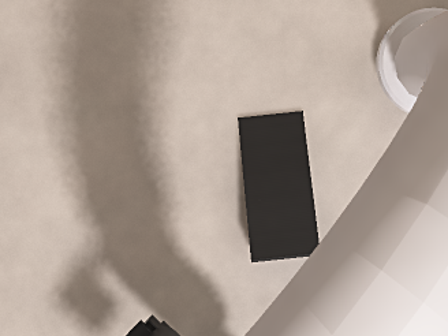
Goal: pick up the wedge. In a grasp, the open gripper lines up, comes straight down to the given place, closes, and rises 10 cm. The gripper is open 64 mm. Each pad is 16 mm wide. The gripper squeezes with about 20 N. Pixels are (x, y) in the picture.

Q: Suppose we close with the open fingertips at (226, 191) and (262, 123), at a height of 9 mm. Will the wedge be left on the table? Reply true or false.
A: true
